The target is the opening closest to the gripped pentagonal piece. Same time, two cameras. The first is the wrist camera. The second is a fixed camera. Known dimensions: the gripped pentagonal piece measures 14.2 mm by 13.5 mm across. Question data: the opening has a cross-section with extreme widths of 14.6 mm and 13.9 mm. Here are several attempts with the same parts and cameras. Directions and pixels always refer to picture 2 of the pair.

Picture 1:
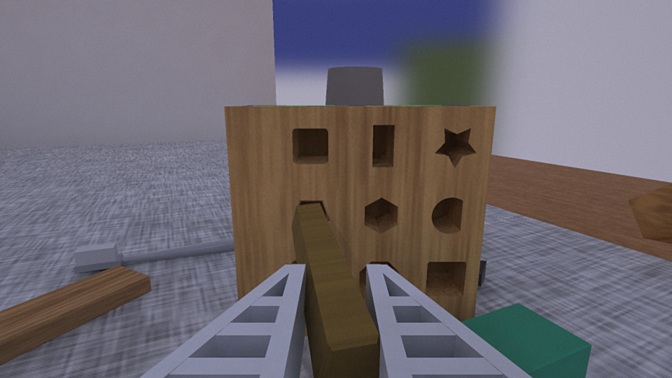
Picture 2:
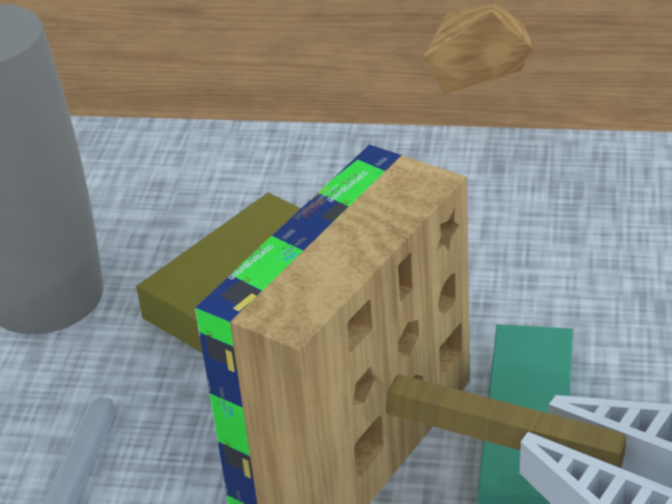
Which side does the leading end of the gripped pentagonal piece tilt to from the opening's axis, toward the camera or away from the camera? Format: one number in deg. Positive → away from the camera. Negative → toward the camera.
-7
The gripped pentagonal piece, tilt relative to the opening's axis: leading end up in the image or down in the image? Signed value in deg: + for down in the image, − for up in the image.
7
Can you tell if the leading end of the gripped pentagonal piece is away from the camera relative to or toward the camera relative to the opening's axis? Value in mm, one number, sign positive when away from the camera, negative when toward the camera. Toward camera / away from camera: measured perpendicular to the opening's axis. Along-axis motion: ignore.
-2.1
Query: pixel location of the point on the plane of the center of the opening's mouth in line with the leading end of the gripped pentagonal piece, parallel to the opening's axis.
[364, 382]
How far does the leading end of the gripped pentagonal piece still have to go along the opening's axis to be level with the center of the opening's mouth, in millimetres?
11.4 mm

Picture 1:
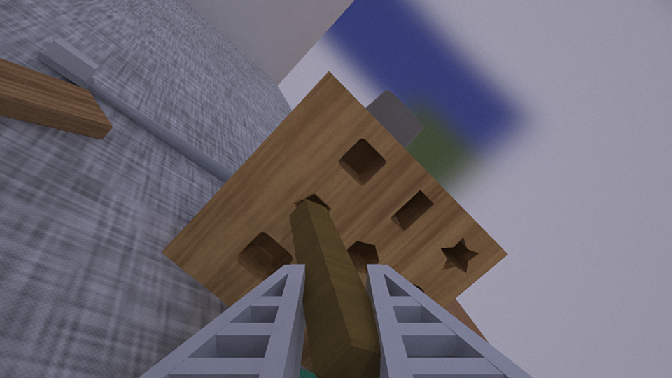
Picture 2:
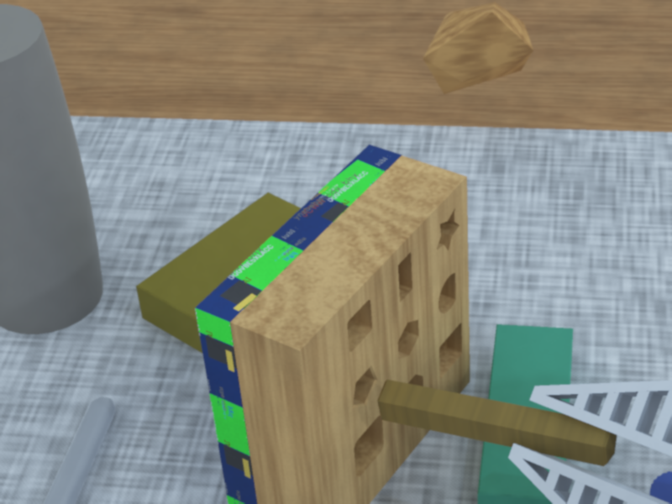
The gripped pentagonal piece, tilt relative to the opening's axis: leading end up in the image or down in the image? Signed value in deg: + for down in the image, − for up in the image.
10
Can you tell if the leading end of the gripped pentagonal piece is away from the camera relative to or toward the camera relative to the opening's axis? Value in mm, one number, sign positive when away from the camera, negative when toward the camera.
-1.5
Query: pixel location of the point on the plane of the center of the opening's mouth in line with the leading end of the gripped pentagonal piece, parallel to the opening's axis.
[362, 389]
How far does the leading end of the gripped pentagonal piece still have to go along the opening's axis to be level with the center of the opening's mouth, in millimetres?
9.4 mm

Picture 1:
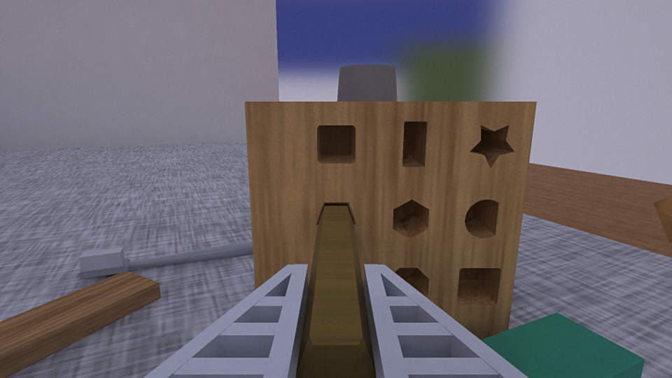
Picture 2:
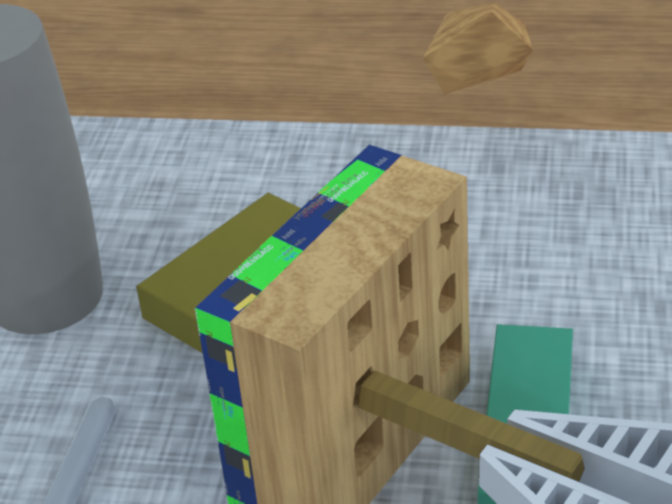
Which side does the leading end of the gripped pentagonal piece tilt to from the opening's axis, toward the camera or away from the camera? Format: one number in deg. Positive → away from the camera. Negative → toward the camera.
0
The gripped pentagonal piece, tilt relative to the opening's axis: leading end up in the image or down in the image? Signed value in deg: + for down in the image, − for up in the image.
0
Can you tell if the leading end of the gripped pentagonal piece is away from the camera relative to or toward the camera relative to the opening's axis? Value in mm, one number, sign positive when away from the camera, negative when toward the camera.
0.0
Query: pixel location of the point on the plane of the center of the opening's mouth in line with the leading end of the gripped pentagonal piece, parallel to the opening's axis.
[364, 388]
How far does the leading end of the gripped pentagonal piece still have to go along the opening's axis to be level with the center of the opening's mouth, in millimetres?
1.0 mm

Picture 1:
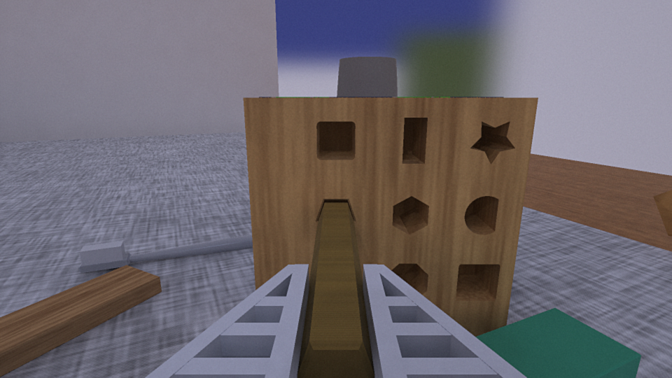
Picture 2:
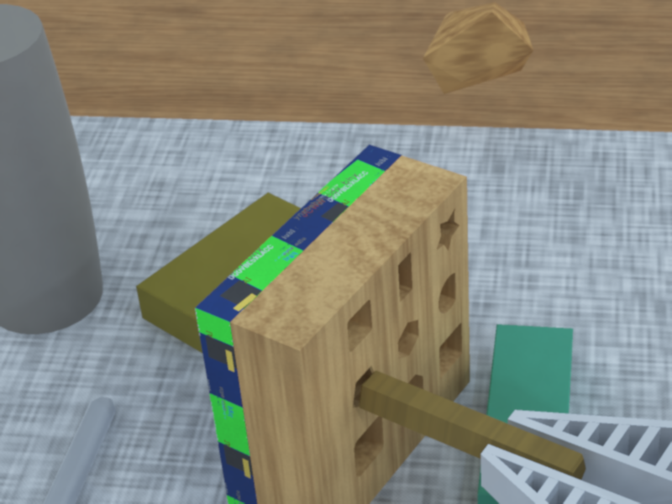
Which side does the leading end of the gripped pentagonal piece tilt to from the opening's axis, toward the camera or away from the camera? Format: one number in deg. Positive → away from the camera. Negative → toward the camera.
0
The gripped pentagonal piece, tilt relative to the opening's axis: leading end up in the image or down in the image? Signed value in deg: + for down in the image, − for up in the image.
0
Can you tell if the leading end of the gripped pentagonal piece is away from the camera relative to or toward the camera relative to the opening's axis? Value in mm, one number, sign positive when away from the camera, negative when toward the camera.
0.0
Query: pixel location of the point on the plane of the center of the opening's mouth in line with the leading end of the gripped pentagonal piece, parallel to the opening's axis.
[364, 388]
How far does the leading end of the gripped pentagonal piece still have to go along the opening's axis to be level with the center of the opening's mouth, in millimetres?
1.3 mm
